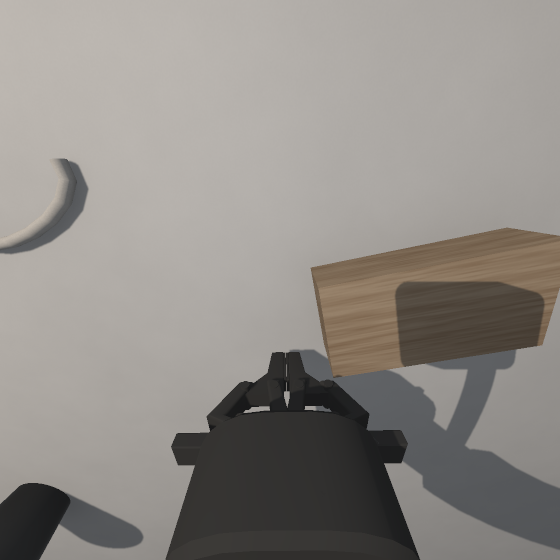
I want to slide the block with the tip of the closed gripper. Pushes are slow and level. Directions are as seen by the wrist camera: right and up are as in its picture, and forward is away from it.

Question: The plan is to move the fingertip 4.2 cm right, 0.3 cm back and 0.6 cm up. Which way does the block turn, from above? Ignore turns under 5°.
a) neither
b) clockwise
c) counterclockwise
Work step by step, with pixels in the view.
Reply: The push goes from (285, 357) to (351, 349).
In the view, it goes mostly right.
The center of mass is at (418, 303).
The push's line passes below the center of mass.
Pushing right, below the center of mass, turns it counterclockwise.
Answer: c
